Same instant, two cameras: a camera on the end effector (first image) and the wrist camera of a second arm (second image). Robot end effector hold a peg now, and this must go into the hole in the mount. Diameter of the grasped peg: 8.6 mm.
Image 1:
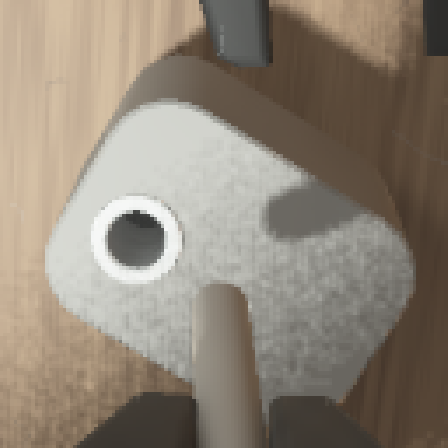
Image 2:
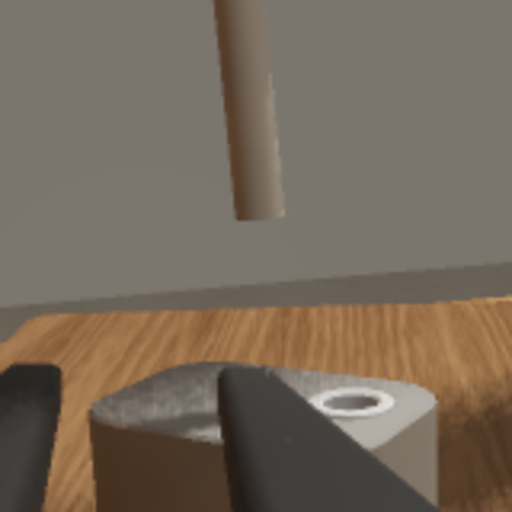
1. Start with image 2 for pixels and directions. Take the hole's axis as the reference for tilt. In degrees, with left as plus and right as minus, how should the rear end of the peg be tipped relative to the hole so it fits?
-2°
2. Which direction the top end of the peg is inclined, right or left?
It is inclined to the left.
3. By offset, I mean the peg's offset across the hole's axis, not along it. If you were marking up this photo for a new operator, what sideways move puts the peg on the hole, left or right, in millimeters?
Right, 14.8 mm
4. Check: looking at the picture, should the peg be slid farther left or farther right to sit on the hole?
Farther right
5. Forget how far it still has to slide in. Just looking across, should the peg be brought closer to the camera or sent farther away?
closer
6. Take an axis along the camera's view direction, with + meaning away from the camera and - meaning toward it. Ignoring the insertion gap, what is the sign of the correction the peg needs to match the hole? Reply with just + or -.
-
